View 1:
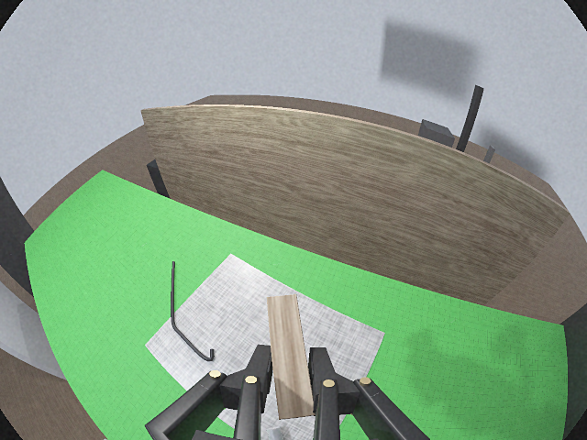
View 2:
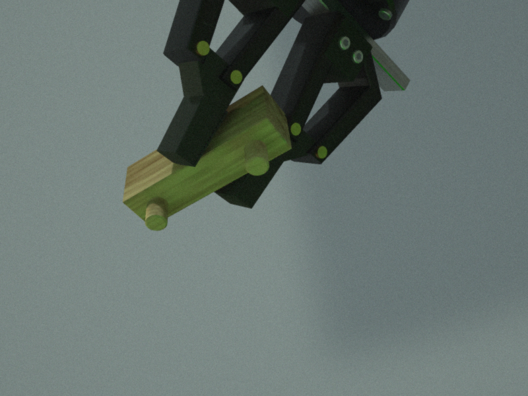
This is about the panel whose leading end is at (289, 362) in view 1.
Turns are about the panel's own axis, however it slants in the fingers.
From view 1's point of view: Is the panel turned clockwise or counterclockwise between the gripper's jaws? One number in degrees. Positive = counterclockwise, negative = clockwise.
10
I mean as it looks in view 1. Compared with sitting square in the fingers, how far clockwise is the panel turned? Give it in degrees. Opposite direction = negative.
-10
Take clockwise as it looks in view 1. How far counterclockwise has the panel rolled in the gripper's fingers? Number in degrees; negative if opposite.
10
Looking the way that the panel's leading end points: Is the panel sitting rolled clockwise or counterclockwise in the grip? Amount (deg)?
Counterclockwise, 10°
